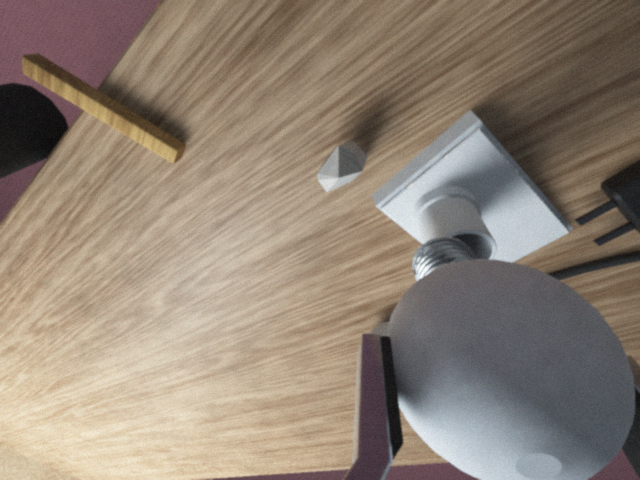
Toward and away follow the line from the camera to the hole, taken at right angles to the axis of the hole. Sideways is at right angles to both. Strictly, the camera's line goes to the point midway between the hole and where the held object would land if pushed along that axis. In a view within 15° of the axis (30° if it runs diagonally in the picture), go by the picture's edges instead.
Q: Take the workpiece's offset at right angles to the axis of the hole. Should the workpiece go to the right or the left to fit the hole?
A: It should go to the right.
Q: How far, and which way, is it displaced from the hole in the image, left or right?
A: 9 mm left
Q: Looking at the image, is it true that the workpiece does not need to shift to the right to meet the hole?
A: No
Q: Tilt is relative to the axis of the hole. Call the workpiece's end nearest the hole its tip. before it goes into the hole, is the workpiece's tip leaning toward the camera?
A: no
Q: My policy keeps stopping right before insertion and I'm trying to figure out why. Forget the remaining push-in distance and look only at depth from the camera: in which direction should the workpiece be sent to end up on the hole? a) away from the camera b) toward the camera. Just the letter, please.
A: a
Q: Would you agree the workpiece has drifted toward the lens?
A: Yes
